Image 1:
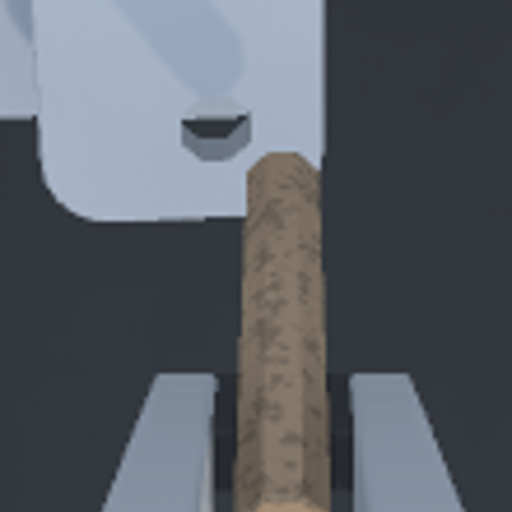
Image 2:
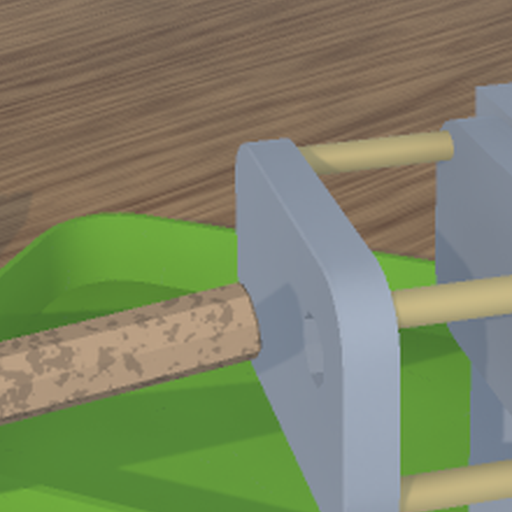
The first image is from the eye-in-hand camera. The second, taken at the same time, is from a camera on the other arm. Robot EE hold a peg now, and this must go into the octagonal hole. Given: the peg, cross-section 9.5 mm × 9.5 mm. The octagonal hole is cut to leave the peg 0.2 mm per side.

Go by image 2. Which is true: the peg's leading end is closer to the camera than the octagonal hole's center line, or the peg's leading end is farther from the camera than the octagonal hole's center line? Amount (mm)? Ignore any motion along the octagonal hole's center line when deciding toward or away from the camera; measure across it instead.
Closer, 7.6 mm
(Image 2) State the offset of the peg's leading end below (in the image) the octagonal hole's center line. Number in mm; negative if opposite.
-5.1
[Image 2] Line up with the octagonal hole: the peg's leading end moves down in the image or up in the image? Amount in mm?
Down, 5.1 mm
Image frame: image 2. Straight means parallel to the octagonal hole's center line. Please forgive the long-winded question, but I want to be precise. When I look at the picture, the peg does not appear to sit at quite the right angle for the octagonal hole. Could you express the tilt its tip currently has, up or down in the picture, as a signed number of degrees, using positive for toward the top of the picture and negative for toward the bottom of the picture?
+6°
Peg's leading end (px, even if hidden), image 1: (282, 181)
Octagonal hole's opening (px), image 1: (216, 128)
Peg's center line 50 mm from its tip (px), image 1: (282, 398)
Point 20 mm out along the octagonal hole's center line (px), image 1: (227, 192)
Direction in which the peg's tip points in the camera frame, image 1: [0.00, -0.48, 0.88]
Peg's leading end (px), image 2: (251, 319)
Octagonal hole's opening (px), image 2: (313, 349)
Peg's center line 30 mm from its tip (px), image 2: (31, 375)
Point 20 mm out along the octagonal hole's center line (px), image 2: (172, 369)
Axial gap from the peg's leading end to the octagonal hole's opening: 9.7 mm
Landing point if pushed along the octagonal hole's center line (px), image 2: (321, 309)
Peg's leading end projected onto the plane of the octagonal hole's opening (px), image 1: (275, 151)
